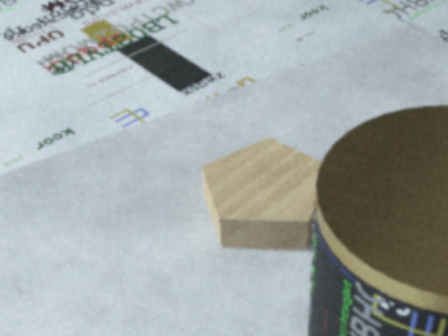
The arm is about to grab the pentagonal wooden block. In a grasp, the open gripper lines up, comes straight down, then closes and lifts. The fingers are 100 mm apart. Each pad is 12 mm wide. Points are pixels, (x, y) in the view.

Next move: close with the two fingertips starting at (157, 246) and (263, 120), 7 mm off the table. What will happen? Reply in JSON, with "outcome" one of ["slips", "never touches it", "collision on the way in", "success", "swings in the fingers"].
{"outcome": "slips"}
